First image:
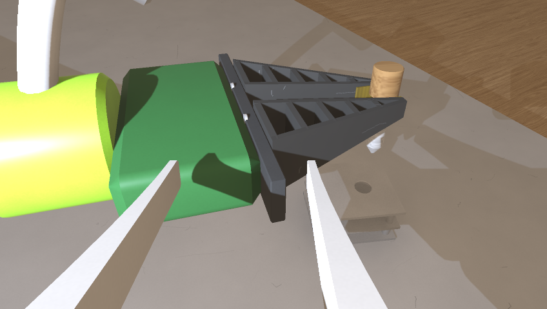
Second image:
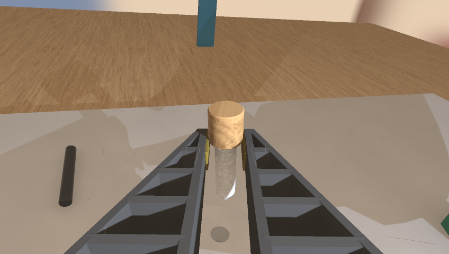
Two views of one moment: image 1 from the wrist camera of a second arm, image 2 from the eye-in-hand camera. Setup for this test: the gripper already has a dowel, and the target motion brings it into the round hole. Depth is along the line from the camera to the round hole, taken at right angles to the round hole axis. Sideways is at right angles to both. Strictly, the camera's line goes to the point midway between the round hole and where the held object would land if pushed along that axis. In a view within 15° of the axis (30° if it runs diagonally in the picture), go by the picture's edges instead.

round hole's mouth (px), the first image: (363, 186)
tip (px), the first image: (372, 152)
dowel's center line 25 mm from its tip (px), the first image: (379, 116)
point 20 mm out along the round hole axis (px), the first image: (369, 164)
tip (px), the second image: (225, 198)
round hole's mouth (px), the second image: (220, 233)
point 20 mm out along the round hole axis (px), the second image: (223, 211)
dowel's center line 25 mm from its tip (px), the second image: (225, 162)
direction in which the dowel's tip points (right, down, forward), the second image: [0.00, 0.84, 0.54]
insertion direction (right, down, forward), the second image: [-0.10, 0.84, 0.54]
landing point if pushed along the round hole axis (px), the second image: (220, 233)
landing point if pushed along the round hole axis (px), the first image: (363, 186)
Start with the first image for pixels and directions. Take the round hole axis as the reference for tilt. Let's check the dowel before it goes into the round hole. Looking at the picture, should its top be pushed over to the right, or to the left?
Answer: Right
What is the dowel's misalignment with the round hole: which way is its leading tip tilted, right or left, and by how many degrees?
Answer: Right, 3 degrees
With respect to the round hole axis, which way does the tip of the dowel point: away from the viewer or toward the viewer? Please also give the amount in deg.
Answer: 4° toward
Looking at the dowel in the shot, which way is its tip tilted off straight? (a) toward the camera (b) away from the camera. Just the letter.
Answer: a
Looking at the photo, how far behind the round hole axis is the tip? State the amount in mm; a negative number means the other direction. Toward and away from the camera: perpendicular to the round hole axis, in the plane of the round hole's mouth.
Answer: 0.0
